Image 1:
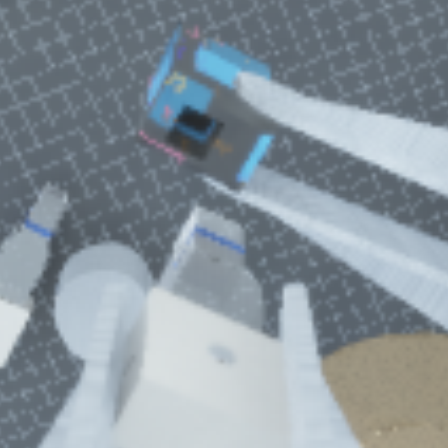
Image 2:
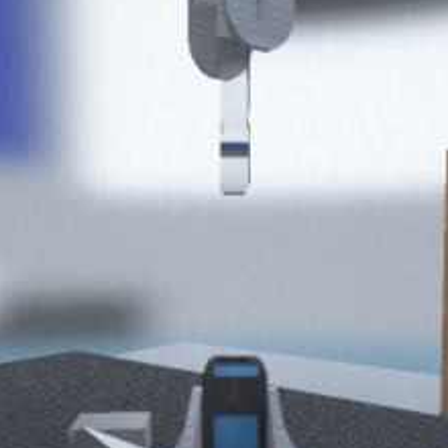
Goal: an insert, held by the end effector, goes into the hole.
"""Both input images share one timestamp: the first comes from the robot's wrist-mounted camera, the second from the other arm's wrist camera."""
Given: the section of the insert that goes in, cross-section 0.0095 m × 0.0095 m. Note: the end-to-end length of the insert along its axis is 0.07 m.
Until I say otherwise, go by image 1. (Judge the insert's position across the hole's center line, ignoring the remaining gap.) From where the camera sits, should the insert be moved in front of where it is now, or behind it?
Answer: in front
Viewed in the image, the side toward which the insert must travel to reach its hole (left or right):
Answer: Left
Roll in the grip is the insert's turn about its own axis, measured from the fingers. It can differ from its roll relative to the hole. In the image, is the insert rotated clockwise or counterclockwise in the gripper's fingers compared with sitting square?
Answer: clockwise
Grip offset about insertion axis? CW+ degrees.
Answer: +25.1°
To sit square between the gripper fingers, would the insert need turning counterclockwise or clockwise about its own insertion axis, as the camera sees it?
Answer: Counterclockwise
